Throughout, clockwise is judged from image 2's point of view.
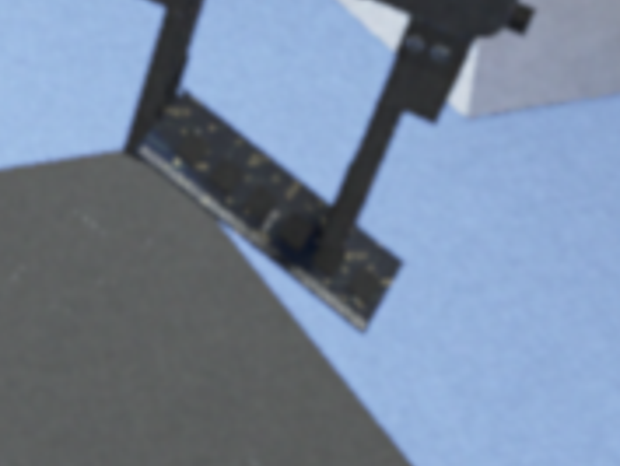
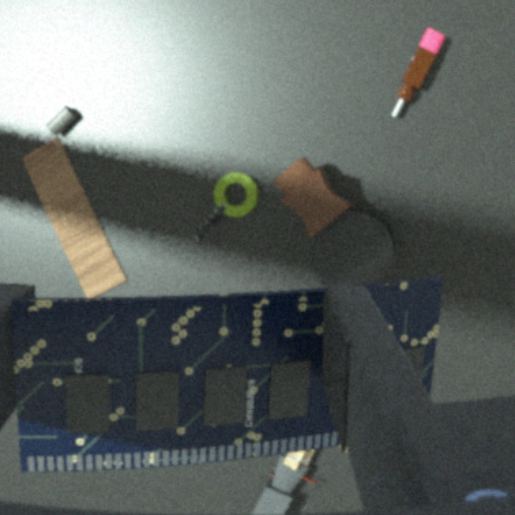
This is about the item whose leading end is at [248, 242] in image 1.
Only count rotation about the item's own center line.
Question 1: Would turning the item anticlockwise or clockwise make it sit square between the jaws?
clockwise
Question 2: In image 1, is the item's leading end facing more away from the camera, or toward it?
toward
